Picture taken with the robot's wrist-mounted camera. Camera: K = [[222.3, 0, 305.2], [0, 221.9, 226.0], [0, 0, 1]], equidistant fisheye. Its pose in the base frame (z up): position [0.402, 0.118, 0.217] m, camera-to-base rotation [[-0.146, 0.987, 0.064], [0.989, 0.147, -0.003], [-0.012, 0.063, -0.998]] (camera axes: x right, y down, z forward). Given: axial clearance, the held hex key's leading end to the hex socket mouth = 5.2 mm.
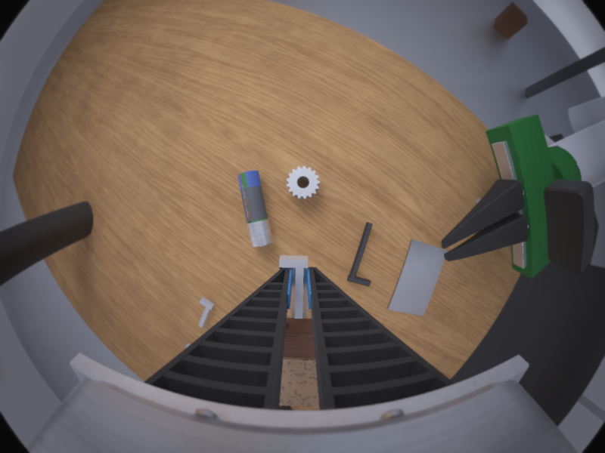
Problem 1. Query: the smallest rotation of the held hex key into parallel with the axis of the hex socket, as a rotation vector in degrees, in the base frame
[-1, 8, 0]
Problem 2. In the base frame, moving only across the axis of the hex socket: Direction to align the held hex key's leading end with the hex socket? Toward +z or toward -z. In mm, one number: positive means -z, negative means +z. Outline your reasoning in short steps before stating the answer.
Move to the right ≈ -8.5 mm, along [-0.12, 0.99, -0.07]
Move away from the viewer ≈ -1.2 mm, along [0.01, -0.07, -1.00]
z: -8.5 × -0.07 + -1.2 × -1.0 = 1.8 mm
So: -1.8
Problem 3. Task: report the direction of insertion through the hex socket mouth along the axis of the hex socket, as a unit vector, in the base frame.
[0.99, 0.12, 0.00]
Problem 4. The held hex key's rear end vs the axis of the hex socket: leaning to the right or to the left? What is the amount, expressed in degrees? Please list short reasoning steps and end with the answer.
Tip at (298, 317)
30 mm back along its center line: (299, 267)
If it were straight, that would be at (299, 269)
The difference has a component of 0.4 px to the right
At about 1.77 px/mm, that's 0.4 / 1.77 = 0.2 mm
Its rear end leans asin(0.2 / 30) = 0° that way
So: 0 degrees
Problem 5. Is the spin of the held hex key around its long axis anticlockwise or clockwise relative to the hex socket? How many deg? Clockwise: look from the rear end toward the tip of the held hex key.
Can't tell exactly from this view: somewhere between 8 degrees clockwise and 23 degrees anticlockwise. I'd look again from closer, or from another side.
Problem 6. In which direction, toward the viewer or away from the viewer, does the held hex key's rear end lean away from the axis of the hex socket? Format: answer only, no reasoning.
Away
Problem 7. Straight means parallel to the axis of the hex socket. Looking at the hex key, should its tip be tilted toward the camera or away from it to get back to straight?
away
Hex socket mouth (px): (284, 325)
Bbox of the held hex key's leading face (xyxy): [292, 315, 304, 319]
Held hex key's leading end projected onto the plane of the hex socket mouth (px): (298, 324)
